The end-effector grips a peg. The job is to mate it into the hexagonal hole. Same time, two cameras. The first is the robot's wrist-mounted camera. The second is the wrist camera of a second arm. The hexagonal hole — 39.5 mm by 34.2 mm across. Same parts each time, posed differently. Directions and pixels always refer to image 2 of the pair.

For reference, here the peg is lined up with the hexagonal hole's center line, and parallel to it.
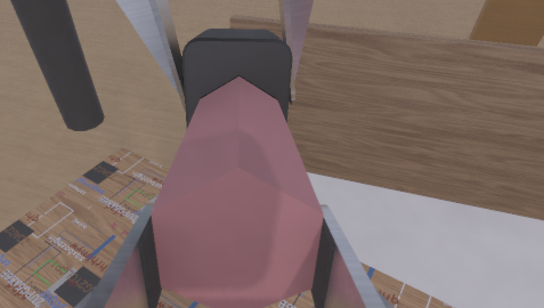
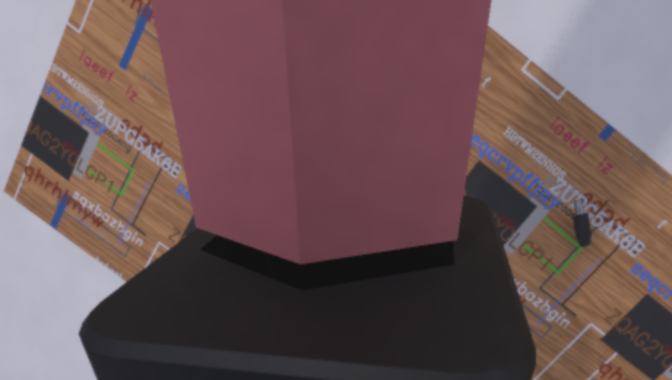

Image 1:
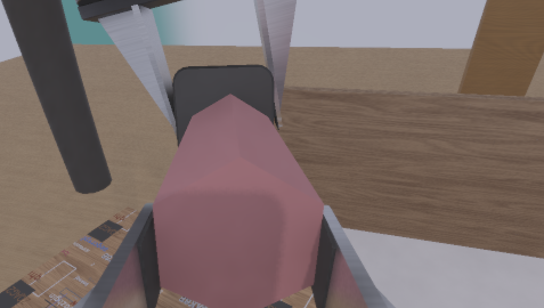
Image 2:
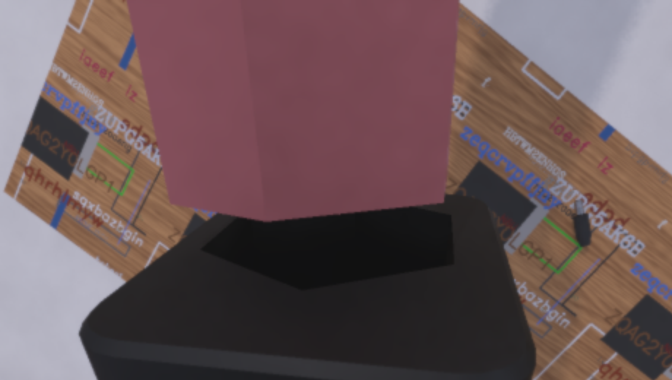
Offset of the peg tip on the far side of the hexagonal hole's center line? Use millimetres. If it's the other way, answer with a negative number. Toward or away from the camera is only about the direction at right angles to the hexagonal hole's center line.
-2

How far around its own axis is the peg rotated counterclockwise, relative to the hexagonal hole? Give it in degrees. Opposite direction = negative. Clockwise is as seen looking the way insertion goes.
-2.4

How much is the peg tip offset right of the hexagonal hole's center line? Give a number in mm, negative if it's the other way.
-2

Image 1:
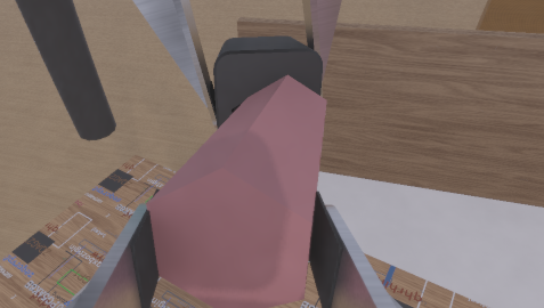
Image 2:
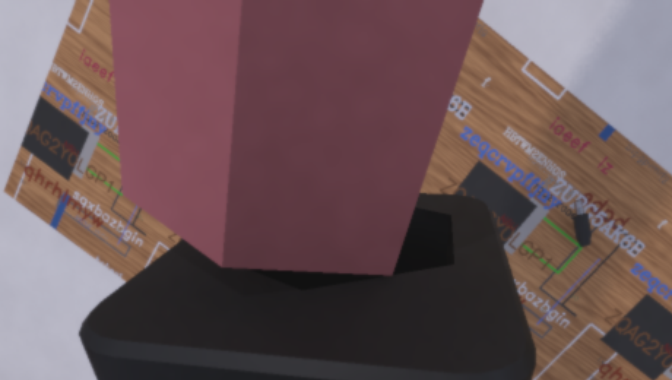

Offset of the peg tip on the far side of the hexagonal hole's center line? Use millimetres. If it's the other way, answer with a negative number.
-3

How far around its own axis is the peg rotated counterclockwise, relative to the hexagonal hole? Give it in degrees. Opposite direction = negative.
-0.7

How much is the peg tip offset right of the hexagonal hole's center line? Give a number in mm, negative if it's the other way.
-8

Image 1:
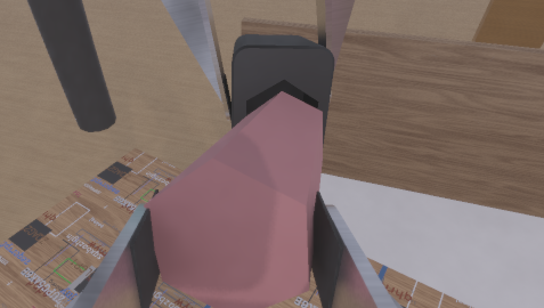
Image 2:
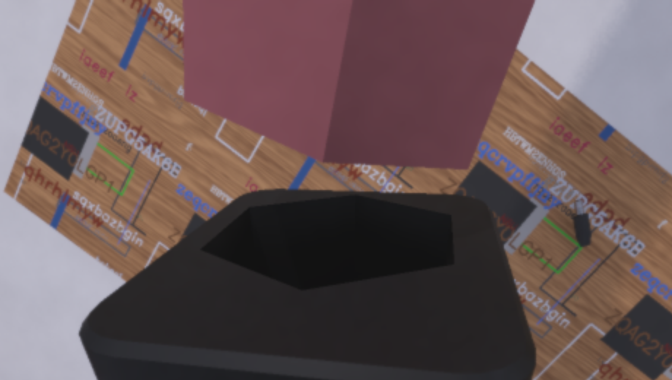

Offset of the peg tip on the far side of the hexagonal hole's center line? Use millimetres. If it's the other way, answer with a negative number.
2

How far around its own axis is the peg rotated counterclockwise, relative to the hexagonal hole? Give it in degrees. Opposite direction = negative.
7.7

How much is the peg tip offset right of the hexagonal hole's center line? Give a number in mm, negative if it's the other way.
0

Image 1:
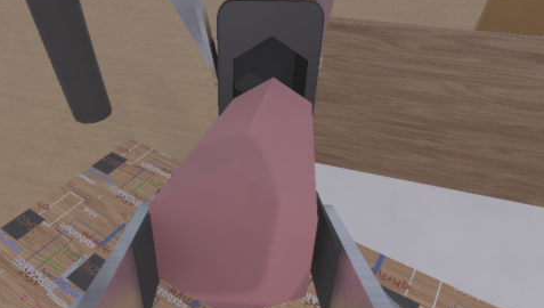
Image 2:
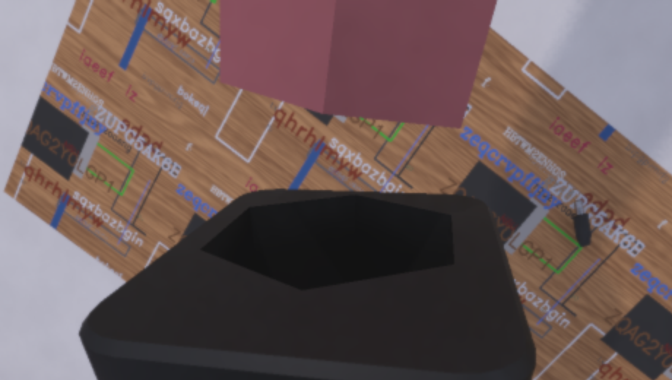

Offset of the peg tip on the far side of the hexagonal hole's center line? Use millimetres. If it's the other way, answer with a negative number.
14

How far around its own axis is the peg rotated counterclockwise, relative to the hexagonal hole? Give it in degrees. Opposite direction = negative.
0.0

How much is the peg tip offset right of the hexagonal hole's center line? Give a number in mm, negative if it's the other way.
2
